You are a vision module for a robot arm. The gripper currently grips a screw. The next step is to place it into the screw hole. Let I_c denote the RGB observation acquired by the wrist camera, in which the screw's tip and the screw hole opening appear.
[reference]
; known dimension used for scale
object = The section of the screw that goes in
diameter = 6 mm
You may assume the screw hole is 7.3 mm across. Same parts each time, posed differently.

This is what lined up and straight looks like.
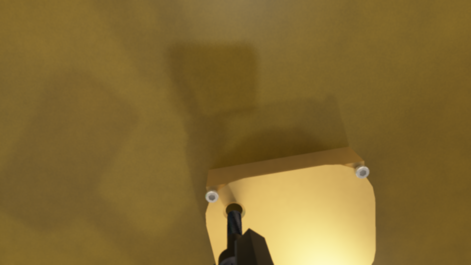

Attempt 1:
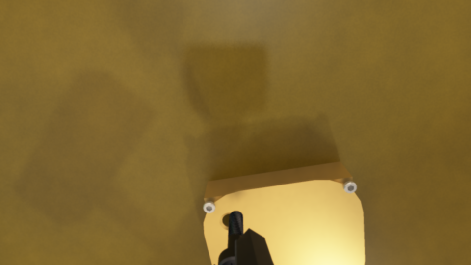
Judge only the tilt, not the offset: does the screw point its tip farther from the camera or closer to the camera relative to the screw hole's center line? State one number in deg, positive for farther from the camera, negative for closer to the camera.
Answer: 0
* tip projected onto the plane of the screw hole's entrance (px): (236, 204)
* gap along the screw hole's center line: 8.8 mm

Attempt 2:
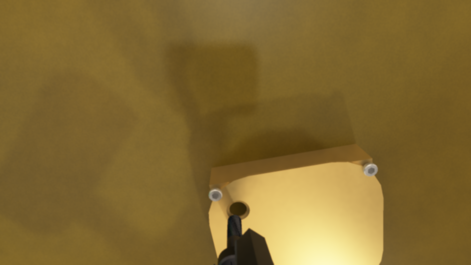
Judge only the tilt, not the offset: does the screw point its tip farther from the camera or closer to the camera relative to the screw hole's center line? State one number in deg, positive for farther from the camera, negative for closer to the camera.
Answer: 5
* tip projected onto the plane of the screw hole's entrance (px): (234, 220)
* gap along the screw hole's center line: 0.4 mm

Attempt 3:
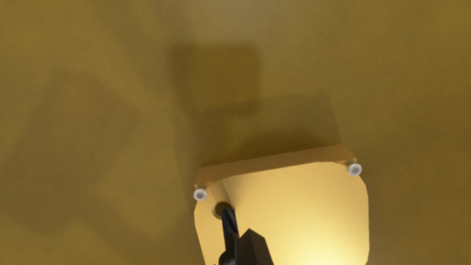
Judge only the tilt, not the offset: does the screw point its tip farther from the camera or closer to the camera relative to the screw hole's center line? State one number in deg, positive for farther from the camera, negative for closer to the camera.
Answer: -3
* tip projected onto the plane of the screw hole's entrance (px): (228, 212)
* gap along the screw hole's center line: 0.5 mm

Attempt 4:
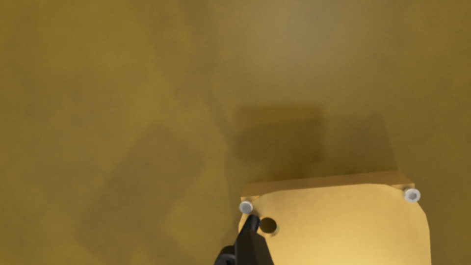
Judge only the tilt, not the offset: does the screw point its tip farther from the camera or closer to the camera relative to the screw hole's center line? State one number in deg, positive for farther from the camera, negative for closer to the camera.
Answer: -6
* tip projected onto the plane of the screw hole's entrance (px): (254, 219)
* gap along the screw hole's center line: 0.6 mm

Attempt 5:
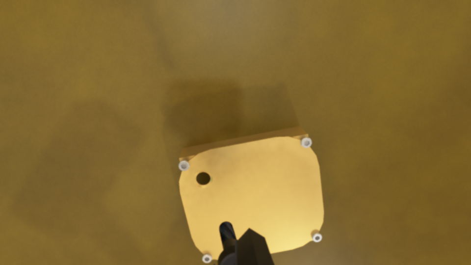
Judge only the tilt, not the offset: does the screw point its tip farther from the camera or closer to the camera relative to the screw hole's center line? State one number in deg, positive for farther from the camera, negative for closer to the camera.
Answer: 9
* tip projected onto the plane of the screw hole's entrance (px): (224, 194)
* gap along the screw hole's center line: 29.0 mm

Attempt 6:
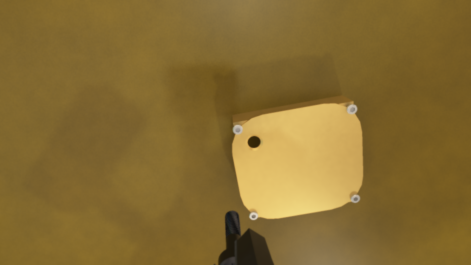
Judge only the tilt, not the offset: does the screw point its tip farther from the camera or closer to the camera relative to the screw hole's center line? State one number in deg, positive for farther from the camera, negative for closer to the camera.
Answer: 0
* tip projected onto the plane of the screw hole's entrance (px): (230, 167)
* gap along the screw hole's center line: 45.4 mm

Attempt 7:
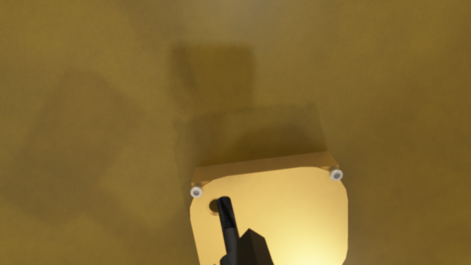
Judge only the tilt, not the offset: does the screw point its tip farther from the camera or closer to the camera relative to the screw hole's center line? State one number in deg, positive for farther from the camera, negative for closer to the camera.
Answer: -20
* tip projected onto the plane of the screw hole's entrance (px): (224, 184)
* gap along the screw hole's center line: 12.3 mm
